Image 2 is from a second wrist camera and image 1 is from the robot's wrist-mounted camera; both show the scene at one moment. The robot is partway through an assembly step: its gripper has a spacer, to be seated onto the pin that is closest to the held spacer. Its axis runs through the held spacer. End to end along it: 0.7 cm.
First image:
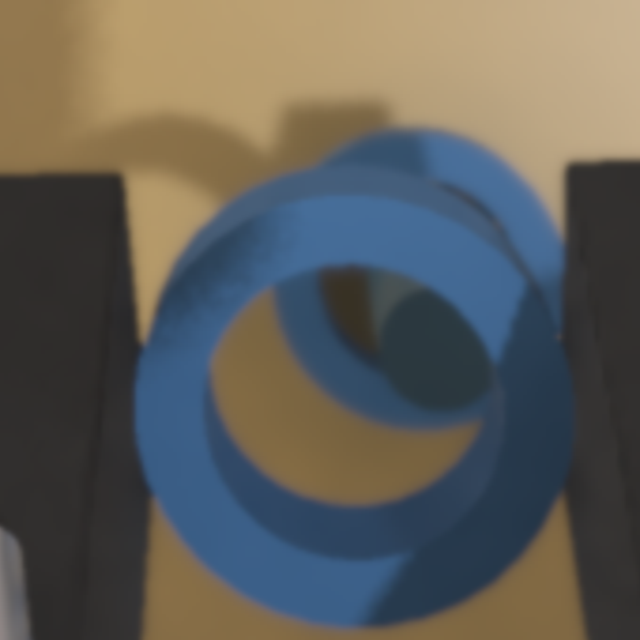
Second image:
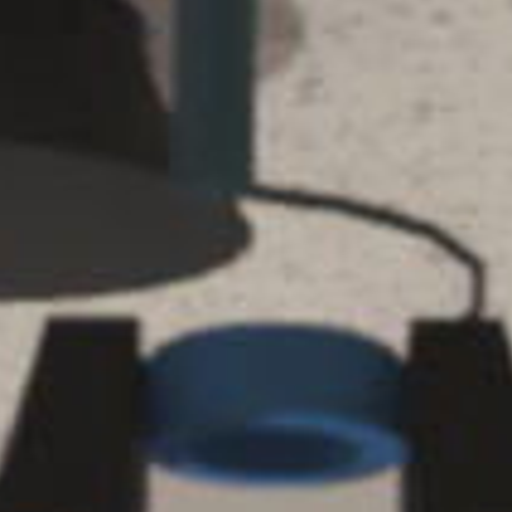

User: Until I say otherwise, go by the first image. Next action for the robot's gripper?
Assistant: Swing the spacer's back end 7° toward the top of the picture, pivoting on its leading end. Move the spacer 4.7 mm to the right. Then slide it straight on.
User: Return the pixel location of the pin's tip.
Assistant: (440, 349)
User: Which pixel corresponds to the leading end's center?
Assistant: (350, 366)
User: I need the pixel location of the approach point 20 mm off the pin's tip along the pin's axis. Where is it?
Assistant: (463, 425)
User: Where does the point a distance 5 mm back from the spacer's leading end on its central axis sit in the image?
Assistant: (352, 400)
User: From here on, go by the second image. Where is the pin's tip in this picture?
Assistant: (212, 192)
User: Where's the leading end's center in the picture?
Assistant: (274, 363)
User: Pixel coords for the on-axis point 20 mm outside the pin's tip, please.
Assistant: (208, 466)
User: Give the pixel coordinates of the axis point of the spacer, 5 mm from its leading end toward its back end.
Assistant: (274, 430)
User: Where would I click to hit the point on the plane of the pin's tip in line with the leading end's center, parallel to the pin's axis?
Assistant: (275, 197)
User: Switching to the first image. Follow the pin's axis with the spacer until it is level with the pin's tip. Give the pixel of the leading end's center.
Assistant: (348, 325)
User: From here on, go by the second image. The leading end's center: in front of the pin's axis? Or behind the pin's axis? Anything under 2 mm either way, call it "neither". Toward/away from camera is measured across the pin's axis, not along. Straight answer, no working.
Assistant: neither
